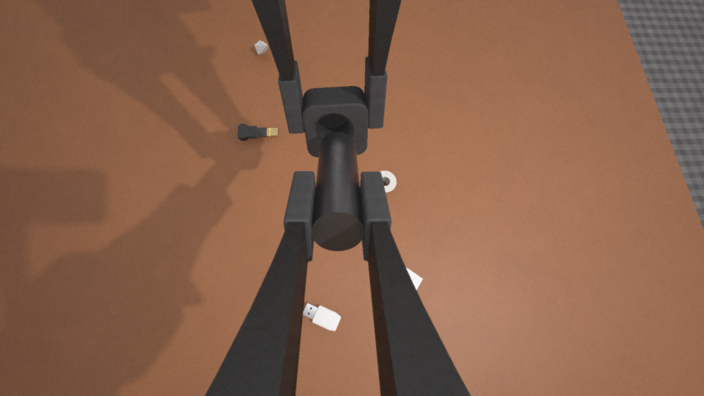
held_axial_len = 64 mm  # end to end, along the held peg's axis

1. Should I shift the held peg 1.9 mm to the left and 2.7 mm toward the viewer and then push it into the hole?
Not yet. Tilt the held peg's back end 2 degrees to the right and 11 degrees away from the viewer, pivoting on its tip. Then make that move, and guide it straight in.
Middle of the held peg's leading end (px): (337, 148)
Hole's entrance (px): (332, 131)
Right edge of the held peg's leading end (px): (355, 147)
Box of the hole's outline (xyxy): [315, 116, 350, 145]
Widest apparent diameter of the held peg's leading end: 36 px
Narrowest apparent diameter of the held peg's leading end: 32 px
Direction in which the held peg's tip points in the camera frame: [-0.04, -0.60, 0.80]
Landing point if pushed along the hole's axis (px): (336, 135)
